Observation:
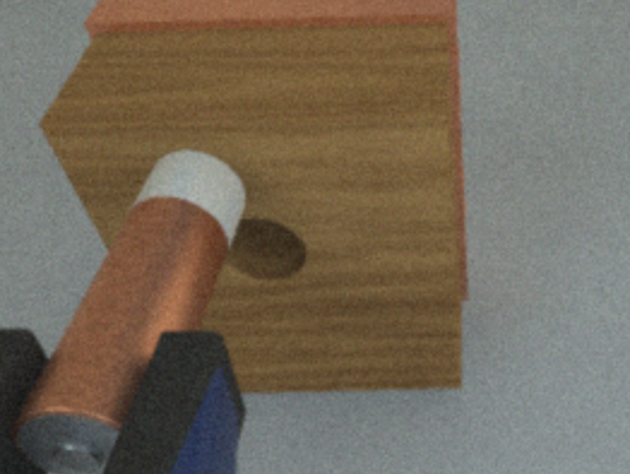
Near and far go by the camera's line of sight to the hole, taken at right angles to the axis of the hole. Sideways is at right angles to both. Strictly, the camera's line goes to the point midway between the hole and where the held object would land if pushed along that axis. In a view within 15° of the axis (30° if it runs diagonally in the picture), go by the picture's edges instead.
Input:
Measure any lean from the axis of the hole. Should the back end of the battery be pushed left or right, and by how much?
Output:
Right, 2°
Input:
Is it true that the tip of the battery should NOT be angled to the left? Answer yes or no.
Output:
no
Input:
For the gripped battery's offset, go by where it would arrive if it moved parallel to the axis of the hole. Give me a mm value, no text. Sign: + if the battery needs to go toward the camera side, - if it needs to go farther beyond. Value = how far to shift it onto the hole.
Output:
-11.4
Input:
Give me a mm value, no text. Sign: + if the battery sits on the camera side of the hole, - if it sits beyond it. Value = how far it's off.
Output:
11.4
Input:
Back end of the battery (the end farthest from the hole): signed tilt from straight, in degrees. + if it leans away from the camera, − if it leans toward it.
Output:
-4°
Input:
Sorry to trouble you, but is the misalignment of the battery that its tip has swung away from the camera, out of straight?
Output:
Yes
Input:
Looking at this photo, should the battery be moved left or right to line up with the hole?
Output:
It should be moved right.
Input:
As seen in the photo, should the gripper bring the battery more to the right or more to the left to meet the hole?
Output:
It should bring it more to the right.
